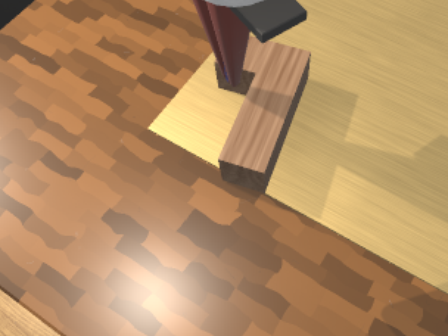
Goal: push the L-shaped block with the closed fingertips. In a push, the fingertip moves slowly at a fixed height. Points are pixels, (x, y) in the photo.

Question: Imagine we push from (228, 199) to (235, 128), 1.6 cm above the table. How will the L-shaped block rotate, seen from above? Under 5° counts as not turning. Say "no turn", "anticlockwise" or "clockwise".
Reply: clockwise
